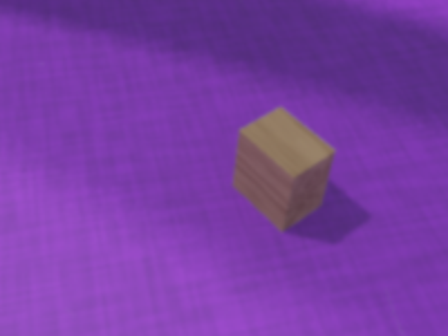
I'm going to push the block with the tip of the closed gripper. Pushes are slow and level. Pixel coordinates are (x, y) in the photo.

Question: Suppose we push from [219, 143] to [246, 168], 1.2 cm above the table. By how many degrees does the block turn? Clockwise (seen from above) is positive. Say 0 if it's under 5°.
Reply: -15
